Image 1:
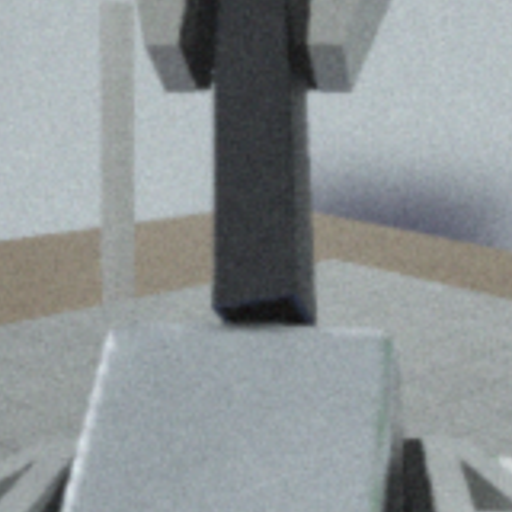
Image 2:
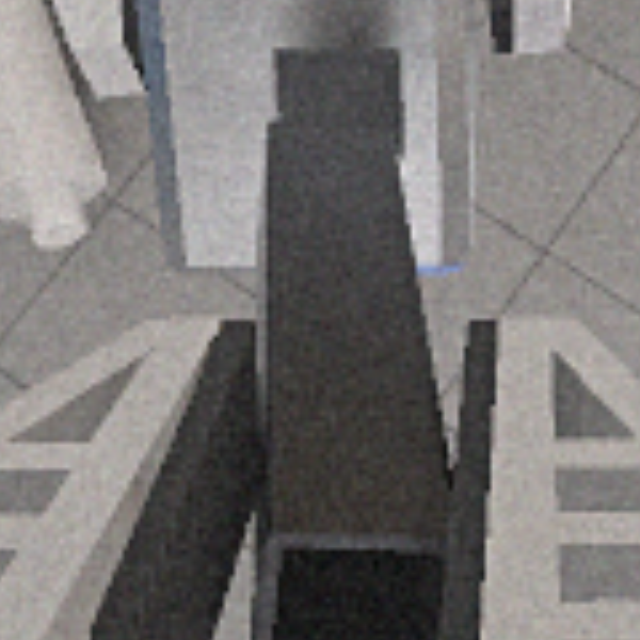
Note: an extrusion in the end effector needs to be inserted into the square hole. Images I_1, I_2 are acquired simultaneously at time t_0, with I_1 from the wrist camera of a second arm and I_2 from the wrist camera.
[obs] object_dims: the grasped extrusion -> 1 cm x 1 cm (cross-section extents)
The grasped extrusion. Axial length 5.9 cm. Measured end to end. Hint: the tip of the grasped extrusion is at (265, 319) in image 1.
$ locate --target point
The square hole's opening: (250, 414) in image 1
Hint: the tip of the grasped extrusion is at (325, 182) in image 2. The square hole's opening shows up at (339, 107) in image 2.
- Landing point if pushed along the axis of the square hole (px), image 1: (250, 415)
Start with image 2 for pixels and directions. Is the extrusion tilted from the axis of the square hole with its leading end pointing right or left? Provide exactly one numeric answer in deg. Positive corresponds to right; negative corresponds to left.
-6
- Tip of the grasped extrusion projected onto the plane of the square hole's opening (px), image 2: (339, 107)
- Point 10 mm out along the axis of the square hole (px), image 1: (263, 338)
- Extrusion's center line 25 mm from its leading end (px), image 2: (335, 323)
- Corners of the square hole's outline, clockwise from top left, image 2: (273, 52), (398, 52), (402, 160), (281, 160)
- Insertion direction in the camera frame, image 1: [-0.08, 0.79, -0.61]
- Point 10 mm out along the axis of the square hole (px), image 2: (327, 165)
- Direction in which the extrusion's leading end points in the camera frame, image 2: [-0.16, -0.34, 0.93]
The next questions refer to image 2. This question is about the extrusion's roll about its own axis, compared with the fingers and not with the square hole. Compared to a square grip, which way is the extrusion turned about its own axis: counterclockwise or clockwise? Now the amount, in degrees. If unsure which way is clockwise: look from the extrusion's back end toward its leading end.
8 degrees clockwise
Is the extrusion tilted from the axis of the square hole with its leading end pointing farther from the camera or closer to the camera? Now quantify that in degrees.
9 degrees farther
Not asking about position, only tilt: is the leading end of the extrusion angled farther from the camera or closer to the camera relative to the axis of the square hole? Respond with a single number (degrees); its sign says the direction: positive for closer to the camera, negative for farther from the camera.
-9
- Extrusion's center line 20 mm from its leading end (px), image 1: (263, 176)
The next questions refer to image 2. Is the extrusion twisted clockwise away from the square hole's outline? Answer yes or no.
Yes
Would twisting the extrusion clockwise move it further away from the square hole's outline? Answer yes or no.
Yes
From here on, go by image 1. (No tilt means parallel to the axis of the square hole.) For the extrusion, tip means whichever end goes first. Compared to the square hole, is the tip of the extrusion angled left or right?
Right.
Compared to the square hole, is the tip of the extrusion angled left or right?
Right.
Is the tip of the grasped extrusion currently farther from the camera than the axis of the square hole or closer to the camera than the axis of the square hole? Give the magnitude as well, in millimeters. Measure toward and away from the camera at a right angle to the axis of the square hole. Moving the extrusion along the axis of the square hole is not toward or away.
0.1 mm farther
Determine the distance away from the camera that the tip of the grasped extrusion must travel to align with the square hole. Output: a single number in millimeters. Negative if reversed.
-0.1
